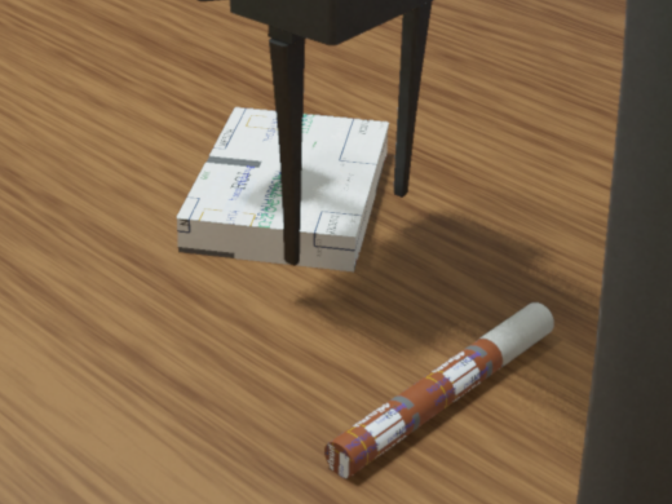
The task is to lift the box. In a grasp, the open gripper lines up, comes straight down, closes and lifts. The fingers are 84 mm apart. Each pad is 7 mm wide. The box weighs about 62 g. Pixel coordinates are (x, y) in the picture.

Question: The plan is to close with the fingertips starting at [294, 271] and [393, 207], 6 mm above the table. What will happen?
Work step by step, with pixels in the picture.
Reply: Way in: clear.
The fingers overlap it by 15 mm from their tips.
They meet a corner or a slope.
That's too steep for friction to hold.
Answer: It slips out as the fingers close.
